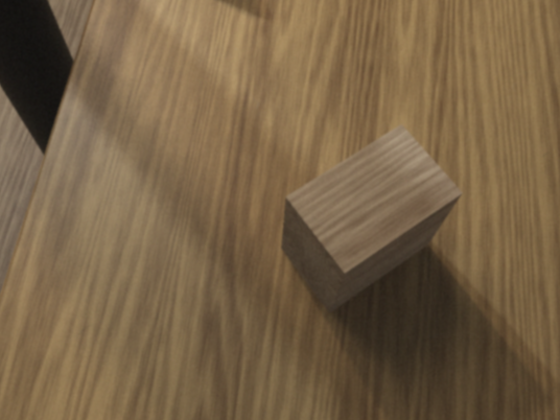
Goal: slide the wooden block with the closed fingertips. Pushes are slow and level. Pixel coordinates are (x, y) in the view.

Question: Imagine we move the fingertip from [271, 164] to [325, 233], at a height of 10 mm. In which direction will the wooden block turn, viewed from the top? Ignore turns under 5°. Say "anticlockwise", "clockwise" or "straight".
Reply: anticlockwise

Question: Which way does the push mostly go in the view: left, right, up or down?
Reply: down
